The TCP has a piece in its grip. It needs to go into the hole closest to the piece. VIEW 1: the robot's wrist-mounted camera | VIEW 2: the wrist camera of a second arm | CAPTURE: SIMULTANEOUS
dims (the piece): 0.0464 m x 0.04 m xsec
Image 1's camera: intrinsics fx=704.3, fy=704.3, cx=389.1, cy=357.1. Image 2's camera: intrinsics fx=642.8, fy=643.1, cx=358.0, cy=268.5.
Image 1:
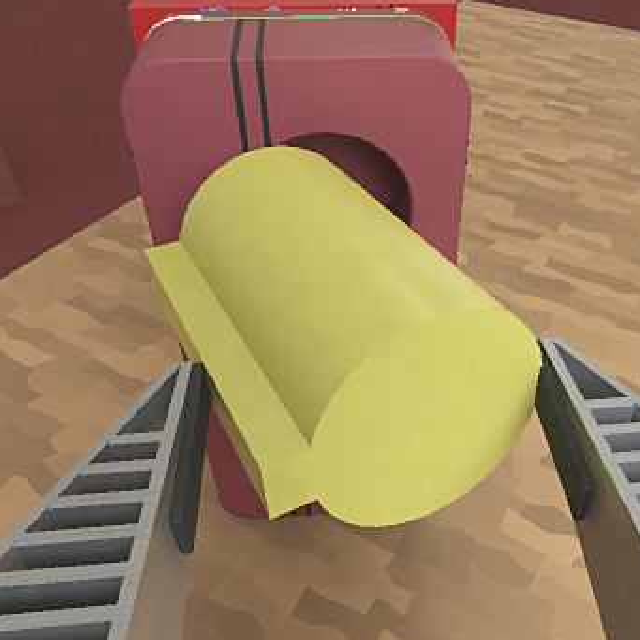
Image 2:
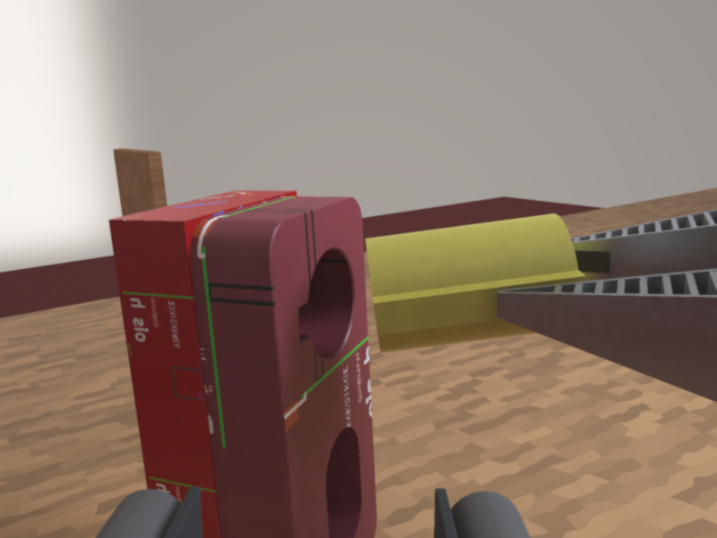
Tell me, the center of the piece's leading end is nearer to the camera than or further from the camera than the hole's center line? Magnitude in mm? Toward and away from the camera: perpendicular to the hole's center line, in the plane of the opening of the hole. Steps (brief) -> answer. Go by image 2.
Image 2: leading end at (373, 295), hole at (333, 303)
Image 1: leading end at (274, 239), hole at (327, 215)
Let g be the gap along the axis, d the offset away from image 2's camera, and s the offset downward in image 2
s ≈ -3.8 mm
In image 2 it looks 13.6 mm out along the axis: 0.91 g + 0.42 d = 13.6
In image 1 it looks -11.5 mm across the axis (right is positive): 0.95 d - 0.31 s = -11.5
Solving: g = 21.1 mm, d = -13.3 mm
Final answer: nearer, 13.3 mm

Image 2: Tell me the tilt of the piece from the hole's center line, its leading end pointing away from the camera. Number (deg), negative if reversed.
-20

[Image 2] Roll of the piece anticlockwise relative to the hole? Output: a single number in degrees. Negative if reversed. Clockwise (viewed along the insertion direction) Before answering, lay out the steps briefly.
Across its leading end, its midline runs from (365, 240) to (380, 348)
Matched to the hole, that would run from (365, 240) to (380, 349)
So it's rolled about 1° anticlockwise
Final answer: 1

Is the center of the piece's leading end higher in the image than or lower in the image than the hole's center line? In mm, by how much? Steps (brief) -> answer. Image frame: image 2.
Leading end at (373, 295), hole at (333, 303)
Gap along the axis ≈ 21.2 mm
Pushed straight in, it lands at (318, 292)
Its miss has a component of 10.3 px toward the top of the picture
Scale that way ≈ 2.71 px/mm
Offset = 10.3 / 2.71 = 3.8 mm
Final answer: higher, 3.8 mm
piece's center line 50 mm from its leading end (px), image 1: (385, 369)
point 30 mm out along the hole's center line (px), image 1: (332, 290)
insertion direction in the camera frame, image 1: [-0.10, -0.68, 0.73]
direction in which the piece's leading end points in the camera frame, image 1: [-0.48, -0.54, 0.69]
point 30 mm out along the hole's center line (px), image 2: (408, 308)
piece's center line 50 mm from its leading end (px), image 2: (516, 277)
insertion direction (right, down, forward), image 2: [-0.92, -0.05, 0.38]
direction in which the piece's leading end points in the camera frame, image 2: [-0.99, 0.13, 0.03]
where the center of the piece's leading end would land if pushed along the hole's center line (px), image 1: (276, 188)

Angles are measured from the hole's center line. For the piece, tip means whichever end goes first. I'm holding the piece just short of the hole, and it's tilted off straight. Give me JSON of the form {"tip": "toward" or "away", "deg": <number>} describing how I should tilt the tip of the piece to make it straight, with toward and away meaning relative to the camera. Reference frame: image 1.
{"tip": "toward", "deg": 7}

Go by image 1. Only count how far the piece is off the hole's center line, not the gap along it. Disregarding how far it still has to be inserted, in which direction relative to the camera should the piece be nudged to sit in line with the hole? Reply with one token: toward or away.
away

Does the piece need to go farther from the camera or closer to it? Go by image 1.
Farther from the camera, by 7.1 mm.
